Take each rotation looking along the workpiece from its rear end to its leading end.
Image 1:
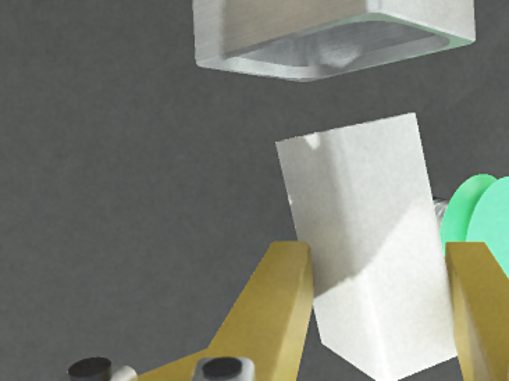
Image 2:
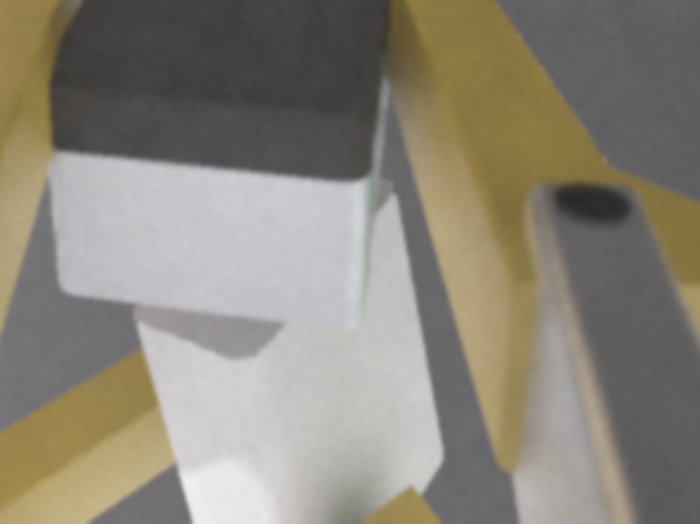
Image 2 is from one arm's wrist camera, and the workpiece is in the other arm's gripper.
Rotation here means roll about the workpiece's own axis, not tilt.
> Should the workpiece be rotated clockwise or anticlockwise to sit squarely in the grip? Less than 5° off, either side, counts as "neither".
anticlockwise

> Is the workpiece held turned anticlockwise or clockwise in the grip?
clockwise
